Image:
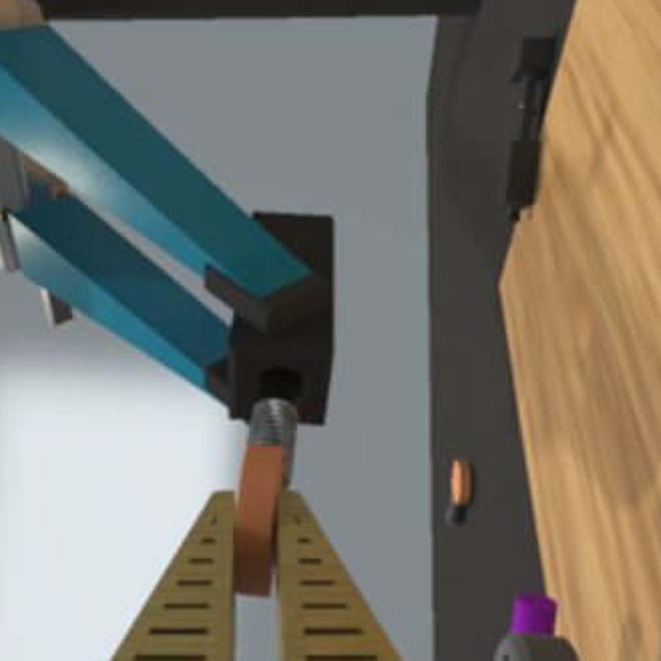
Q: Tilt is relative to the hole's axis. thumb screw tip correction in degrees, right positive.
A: -2
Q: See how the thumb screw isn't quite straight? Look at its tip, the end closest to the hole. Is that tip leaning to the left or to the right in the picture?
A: Right
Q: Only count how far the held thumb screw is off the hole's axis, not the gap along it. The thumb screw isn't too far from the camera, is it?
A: Yes, it is.
